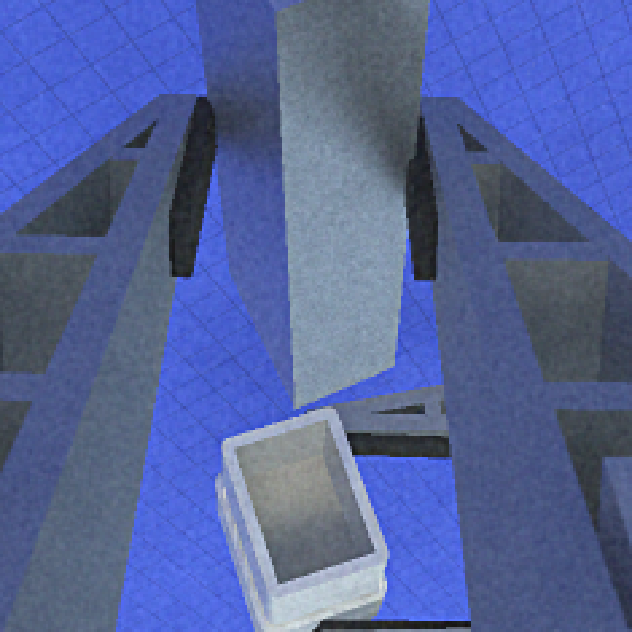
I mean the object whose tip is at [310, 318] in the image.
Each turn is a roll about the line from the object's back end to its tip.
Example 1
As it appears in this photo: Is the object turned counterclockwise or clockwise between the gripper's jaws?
Counterclockwise
